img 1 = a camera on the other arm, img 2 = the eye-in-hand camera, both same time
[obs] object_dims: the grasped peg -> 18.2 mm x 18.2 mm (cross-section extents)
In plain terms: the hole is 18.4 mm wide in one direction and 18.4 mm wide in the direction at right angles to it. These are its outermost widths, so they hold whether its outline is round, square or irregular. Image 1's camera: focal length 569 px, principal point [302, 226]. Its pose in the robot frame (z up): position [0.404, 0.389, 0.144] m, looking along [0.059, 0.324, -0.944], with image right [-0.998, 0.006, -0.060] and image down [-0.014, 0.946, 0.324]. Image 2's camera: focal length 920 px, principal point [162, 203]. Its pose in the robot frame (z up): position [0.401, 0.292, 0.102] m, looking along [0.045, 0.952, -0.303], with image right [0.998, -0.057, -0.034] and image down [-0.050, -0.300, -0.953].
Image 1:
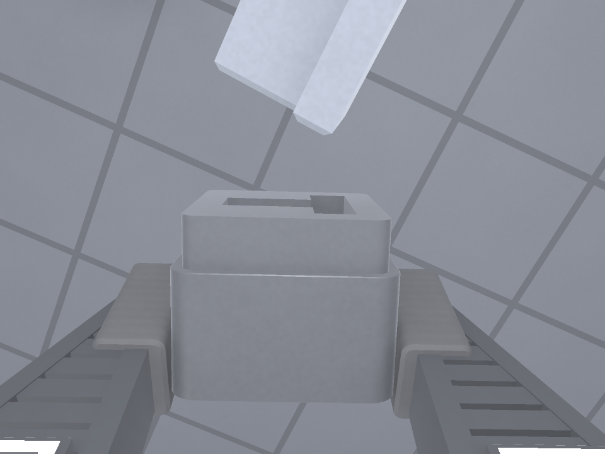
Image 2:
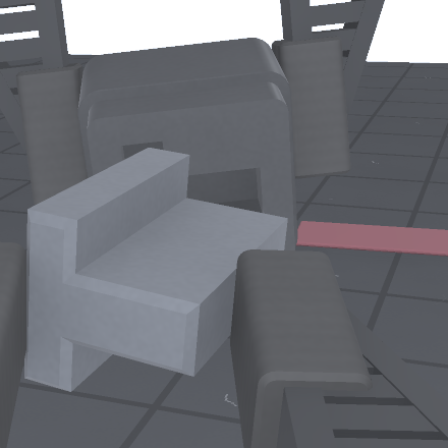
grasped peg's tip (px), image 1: [278, 98]
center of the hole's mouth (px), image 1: [287, 202]
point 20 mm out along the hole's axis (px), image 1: [291, 62]
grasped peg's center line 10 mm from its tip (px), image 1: [311, 29]
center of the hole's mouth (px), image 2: [195, 199]
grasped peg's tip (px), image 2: [214, 230]
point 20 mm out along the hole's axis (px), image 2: [206, 273]
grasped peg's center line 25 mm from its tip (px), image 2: [123, 304]
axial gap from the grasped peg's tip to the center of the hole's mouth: 14.9 mm
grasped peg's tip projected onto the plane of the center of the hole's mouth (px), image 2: [205, 179]
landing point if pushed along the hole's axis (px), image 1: [275, 205]

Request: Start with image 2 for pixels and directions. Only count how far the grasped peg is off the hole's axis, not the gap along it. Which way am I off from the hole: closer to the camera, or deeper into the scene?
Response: Closer to the camera.

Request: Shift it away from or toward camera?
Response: Away

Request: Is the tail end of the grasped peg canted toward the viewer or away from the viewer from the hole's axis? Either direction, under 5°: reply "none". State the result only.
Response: toward

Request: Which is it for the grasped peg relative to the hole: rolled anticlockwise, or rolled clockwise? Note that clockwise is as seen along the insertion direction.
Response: clockwise

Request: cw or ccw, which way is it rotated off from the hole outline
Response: cw

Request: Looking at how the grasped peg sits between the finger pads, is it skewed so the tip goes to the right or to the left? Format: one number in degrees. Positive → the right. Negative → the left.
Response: 25

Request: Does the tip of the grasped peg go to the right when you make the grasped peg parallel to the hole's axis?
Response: no

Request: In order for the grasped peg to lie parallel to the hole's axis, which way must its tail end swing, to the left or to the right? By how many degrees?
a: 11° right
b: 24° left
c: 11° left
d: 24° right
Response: d
